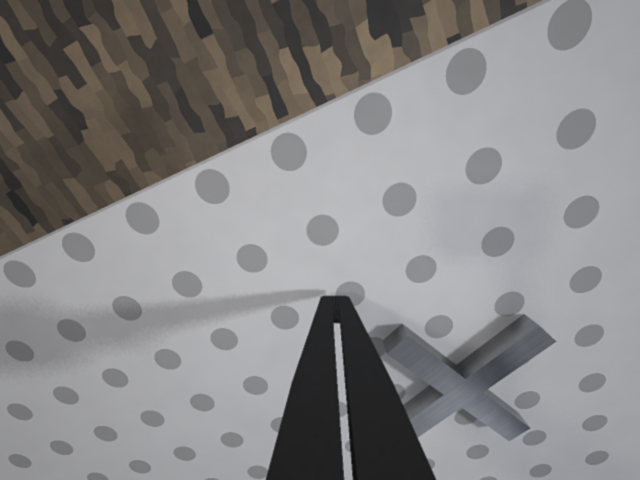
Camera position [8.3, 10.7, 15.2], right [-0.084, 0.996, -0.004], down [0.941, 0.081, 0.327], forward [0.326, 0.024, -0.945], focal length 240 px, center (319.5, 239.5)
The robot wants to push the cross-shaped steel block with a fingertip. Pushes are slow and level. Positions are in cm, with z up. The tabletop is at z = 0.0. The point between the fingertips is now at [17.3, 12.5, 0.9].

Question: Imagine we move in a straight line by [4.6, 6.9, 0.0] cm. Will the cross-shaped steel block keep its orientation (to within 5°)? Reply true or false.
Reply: true
